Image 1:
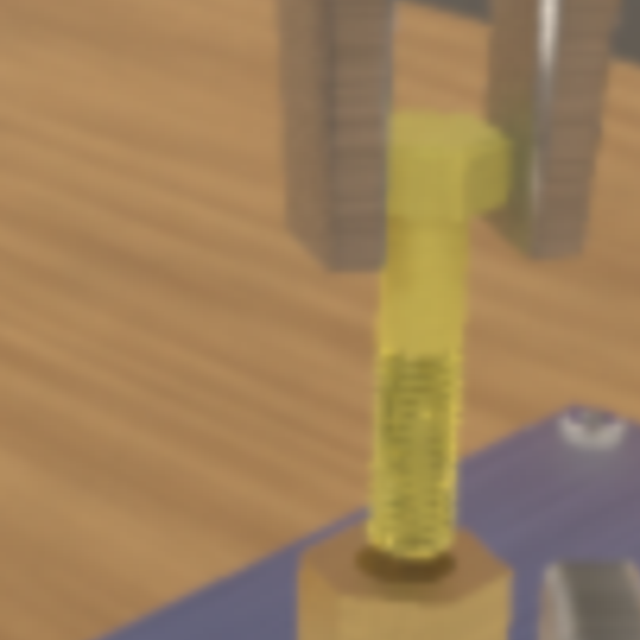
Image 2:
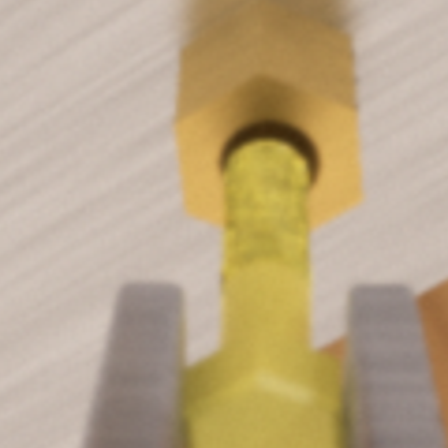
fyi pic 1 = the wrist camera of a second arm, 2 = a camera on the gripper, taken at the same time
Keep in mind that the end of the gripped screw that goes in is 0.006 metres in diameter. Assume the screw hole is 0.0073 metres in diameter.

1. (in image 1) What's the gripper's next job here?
It's lined up and straight, so push it straight in.
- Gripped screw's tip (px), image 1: (410, 539)
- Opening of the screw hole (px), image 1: (405, 561)
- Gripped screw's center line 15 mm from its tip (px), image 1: (420, 339)
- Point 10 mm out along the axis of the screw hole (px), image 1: (411, 430)
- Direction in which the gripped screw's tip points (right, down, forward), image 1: [-0.01, 0.92, 0.40]
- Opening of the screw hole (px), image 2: (269, 164)
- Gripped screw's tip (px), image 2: (266, 175)
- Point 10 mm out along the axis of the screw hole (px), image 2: (269, 243)
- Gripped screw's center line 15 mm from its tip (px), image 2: (265, 300)
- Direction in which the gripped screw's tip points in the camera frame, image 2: [0.01, -0.55, 0.83]
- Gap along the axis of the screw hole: 1.8 mm
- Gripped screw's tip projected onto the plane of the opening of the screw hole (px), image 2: (266, 162)
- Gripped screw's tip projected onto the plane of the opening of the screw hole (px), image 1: (409, 562)
